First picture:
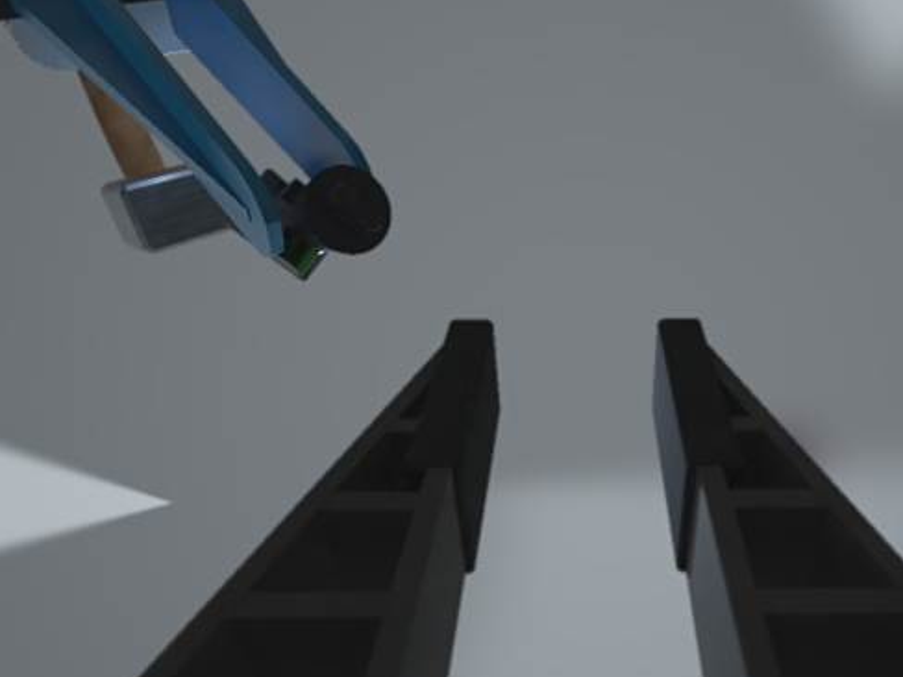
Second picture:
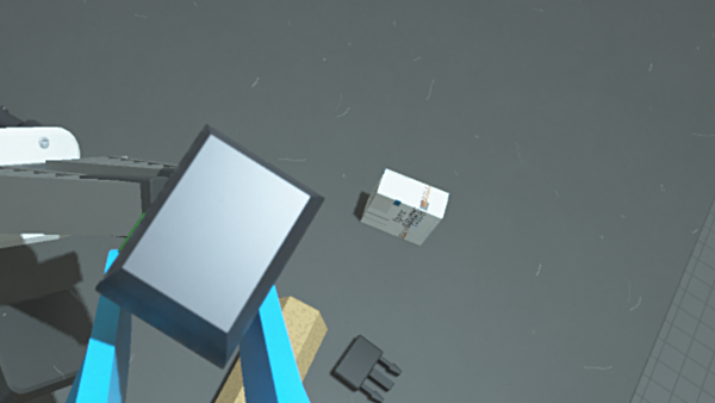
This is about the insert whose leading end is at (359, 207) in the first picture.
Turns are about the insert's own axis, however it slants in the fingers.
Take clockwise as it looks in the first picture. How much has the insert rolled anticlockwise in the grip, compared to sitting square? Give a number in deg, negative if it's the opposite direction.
32
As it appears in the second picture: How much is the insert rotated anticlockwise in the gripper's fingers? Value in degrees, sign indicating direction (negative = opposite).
-32
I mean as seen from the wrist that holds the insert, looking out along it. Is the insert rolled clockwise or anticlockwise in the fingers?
clockwise
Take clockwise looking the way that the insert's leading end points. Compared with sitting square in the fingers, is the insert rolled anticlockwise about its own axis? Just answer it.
no
